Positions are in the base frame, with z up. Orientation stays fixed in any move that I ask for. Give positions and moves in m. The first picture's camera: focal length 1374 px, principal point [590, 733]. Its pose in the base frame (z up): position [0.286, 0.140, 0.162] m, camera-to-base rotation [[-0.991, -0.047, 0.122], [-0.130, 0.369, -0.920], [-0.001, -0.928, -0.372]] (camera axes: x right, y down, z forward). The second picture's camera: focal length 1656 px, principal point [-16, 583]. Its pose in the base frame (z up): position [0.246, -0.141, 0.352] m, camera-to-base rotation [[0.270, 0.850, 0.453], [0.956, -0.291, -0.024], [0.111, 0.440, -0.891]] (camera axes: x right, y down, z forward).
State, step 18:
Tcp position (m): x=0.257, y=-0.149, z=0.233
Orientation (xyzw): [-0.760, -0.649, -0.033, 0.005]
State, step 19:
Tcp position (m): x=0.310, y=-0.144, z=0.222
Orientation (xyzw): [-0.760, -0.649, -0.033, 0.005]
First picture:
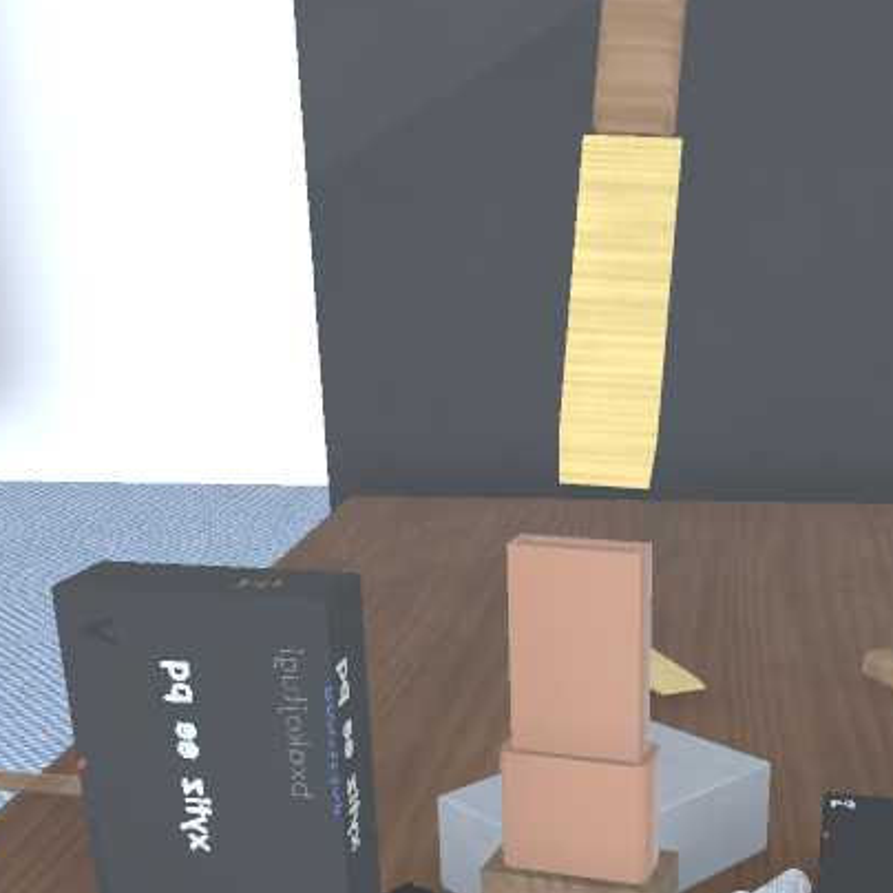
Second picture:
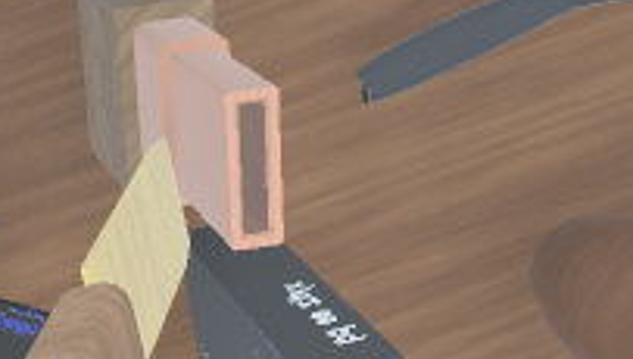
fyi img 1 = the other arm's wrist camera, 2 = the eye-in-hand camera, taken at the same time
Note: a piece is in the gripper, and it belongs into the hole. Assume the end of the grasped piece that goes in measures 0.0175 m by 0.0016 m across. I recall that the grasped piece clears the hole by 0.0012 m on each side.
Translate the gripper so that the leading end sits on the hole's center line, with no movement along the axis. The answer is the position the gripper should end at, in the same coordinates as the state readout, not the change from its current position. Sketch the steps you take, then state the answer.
Now at x=0.310, y=-0.144, z=0.222
Move by x=0.003, y=0.014, z=0.000
x: 0.310 + 0.003 = 0.313
y: -0.144 + 0.014 = -0.130
z: 0.222 + 0.000 = 0.222
Answer: x=0.313, y=-0.130, z=0.222
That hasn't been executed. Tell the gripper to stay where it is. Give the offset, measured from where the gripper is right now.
x=0.000, y=0.000, z=0.000
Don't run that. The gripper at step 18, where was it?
x=0.257, y=-0.149, z=0.233
